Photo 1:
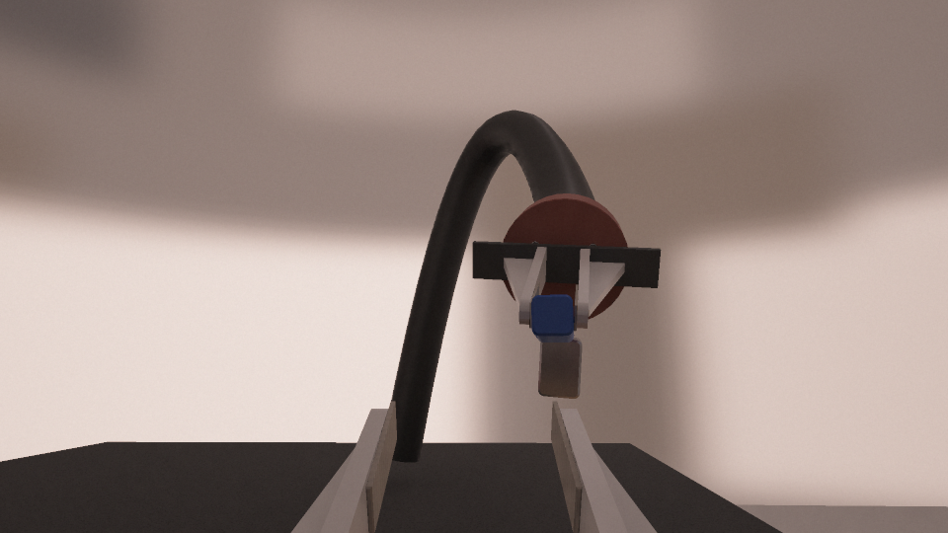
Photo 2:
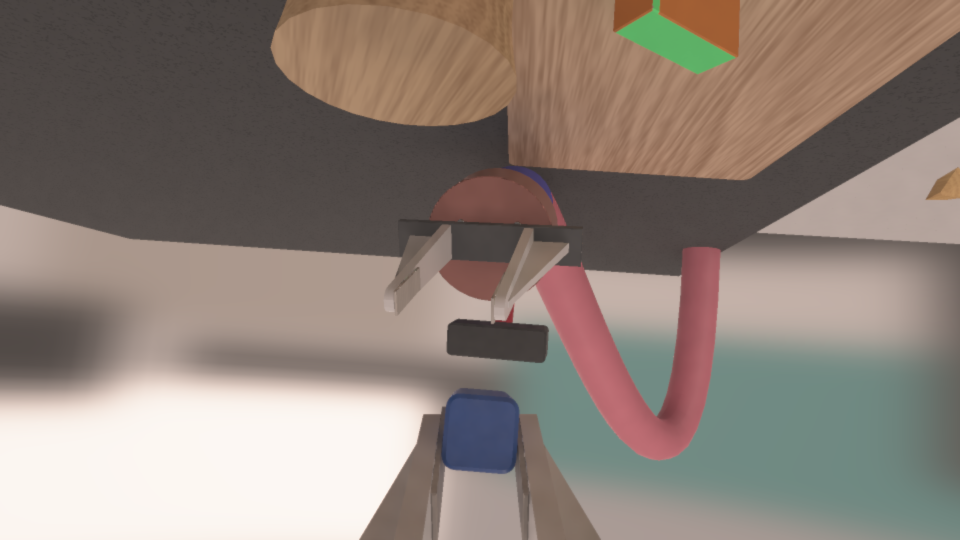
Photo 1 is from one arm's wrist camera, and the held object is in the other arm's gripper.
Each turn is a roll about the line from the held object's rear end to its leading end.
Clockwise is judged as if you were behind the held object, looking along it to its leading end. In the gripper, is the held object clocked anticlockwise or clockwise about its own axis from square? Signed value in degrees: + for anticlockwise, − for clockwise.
-5
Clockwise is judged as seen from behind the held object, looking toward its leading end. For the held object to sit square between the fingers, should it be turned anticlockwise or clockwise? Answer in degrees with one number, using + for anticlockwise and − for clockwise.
+5
